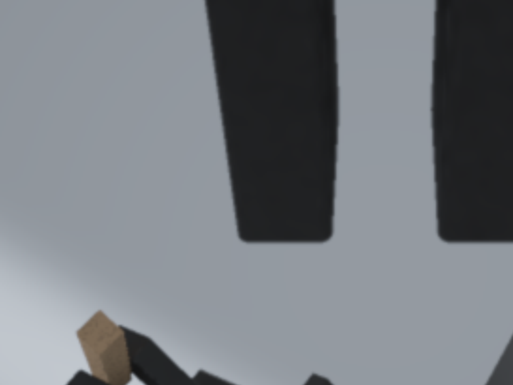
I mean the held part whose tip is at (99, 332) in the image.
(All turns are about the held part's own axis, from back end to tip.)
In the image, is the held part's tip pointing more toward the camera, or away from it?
Toward
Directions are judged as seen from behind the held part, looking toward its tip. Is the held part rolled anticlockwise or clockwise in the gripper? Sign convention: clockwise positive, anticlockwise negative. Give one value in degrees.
-5
